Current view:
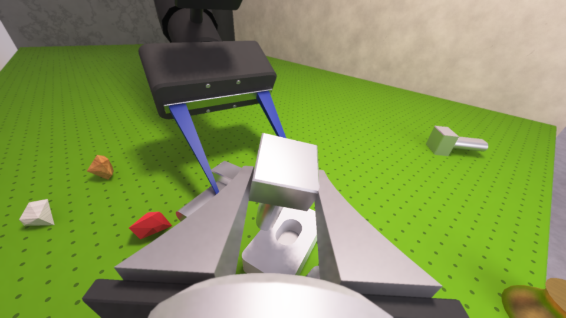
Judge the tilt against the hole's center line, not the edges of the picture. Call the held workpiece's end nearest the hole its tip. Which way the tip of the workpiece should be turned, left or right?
It should be turned to the right.
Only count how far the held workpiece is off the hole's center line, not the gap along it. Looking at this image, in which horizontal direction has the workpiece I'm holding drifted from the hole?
To the left.
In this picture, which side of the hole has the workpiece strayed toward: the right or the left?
It has strayed toward the left.
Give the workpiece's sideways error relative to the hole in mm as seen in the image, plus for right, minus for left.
-19.1 mm
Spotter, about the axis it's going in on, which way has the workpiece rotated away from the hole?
Counterclockwise
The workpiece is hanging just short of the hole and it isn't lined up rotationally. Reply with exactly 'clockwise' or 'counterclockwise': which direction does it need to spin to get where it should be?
clockwise
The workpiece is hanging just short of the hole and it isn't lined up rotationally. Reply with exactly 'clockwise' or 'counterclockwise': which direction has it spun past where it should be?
counterclockwise
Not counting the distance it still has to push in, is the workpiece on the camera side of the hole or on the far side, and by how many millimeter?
On the camera side, 1.6 mm.
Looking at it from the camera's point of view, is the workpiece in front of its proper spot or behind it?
front
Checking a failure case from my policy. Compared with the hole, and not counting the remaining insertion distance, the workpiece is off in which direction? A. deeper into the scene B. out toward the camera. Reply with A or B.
B
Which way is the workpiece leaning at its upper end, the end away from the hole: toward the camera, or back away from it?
Toward the camera
